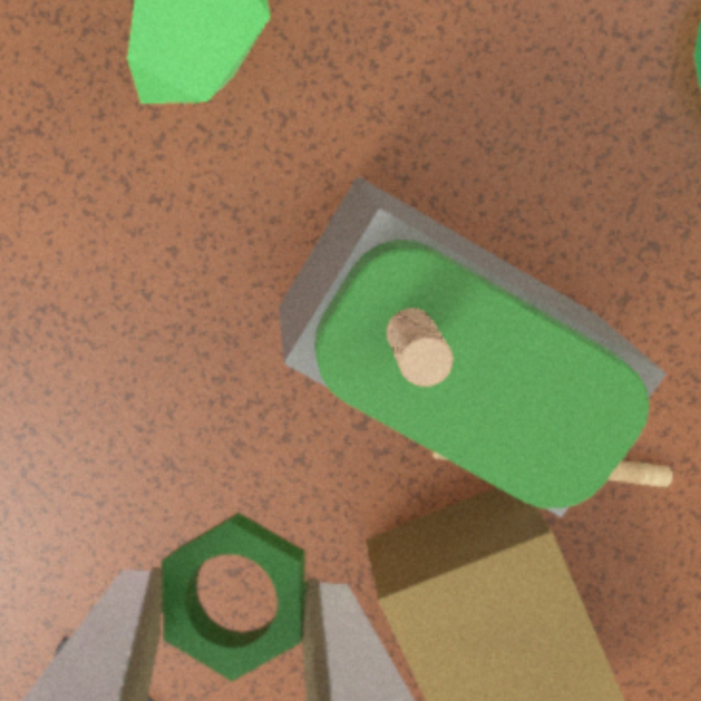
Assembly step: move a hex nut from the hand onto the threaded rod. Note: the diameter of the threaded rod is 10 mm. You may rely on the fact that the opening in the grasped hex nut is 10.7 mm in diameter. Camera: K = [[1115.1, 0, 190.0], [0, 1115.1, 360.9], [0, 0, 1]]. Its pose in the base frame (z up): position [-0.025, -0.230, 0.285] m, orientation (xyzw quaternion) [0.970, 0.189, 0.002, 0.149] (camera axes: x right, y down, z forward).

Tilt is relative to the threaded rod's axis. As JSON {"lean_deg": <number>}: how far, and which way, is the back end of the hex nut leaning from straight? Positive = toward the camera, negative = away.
{"lean_deg": 18}

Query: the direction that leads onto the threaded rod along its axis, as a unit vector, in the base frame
[0.00, 0.00, -1.00]

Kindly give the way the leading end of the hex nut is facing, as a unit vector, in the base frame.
[0.23, -0.22, -0.95]

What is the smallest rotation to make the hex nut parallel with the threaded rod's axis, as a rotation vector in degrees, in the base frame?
[13, 13, 0]

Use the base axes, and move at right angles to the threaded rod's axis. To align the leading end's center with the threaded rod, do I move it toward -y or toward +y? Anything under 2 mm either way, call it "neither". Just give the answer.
+y

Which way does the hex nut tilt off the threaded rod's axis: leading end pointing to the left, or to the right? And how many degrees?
right, 3 deg

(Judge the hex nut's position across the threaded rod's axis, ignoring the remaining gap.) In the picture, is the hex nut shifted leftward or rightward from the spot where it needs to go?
It's shifted leftward.

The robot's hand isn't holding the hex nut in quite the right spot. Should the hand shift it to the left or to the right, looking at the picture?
It should shift it to the right.
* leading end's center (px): [240, 587]
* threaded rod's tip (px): [426, 362]
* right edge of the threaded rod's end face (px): [452, 356]
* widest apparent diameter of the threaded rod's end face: 52 px
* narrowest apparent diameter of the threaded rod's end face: 48 px
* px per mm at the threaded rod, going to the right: 5.5
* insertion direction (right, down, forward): [0.05, -0.29, 0.96]
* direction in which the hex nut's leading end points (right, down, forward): [0.18, 0.00, 0.98]
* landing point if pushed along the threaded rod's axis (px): [244, 386]
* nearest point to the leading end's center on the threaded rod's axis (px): [525, 553]
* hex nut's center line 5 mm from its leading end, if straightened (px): [240, 607]
